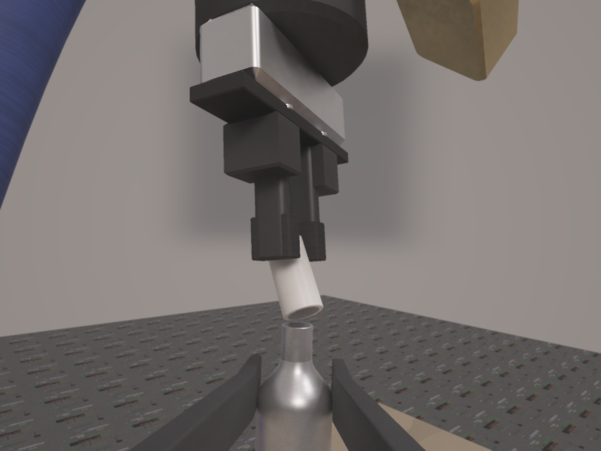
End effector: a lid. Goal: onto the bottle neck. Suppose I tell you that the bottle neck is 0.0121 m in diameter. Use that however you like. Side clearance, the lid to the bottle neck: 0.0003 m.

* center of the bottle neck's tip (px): x=297, y=324
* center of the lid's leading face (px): x=303, y=313
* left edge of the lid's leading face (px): x=283, y=318
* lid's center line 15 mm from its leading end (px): x=293, y=277
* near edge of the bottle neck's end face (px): x=297, y=328
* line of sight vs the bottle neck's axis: 78 degrees
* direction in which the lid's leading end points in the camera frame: [0.27, 0.86, -0.44]
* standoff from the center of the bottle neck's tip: 4.8 mm
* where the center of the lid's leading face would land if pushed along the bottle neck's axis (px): x=303, y=326
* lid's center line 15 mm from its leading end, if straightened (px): x=304, y=274
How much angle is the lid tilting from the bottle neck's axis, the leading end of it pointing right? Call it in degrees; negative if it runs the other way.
+18
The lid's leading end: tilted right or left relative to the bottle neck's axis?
right
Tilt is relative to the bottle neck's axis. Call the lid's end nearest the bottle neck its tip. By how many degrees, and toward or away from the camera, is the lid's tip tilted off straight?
26 degrees, toward the camera.
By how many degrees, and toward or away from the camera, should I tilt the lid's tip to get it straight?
26 degrees, away from the camera.
